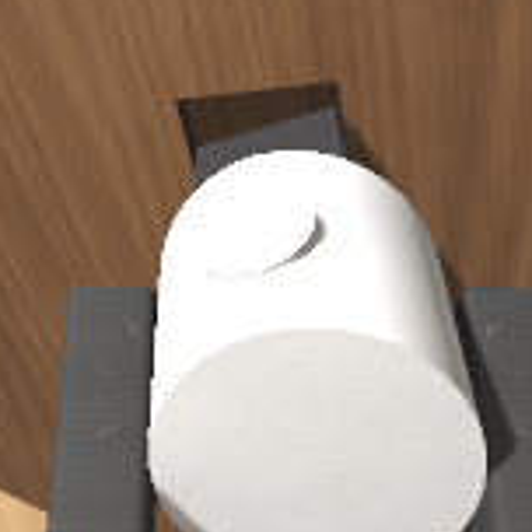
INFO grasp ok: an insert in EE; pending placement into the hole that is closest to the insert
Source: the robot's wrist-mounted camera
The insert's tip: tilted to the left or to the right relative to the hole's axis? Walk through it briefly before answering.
Tip at (294, 216)
30 mm back along its center line: (308, 366)
If it were straight, that would be at (256, 368)
The difference has a component of 49.1 px to the right
At about 8.56 px/mm, that's 49.1 / 8.56 = 5.7 mm
Its tail end leans asin(5.7 / 30) = 11° that way, so its tip points to the left
Final answer: left
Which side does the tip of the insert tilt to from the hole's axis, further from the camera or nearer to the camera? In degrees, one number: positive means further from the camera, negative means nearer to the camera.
+4
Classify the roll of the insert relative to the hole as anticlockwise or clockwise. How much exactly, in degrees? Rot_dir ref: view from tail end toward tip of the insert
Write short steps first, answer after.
Across its tip, its midline runs from (234, 232) to (356, 199)
Matched to the hole, that would run from (233, 228) to (357, 204)
So it's rolled about 6° anticlockwise
Final answer: 6° anticlockwise
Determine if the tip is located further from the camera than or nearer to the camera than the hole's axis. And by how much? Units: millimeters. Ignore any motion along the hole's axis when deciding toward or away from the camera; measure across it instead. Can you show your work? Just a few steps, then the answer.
Tip at (294, 216), hole at (277, 200)
Gap along the axis ≈ 2.3 mm
Pushed straight in, it lands at (297, 206)
Its miss has a component of 1.0 px further from the camera
Scale that way ≈ 5.98 px/mm
Offset = 1.0 / 5.98 = 0.2 mm
Final answer: 0.2 mm further
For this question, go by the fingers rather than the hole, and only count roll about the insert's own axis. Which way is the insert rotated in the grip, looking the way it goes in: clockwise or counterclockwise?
counterclockwise
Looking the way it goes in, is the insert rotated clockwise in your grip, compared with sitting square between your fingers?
No
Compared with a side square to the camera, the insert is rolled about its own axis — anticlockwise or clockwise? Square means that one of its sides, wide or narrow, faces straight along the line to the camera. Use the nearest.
anticlockwise
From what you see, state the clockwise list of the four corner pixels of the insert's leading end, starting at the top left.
(201, 146), (331, 107), (377, 278), (263, 307)
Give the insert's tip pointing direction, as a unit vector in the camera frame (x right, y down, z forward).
[0.01, -0.73, 0.68]
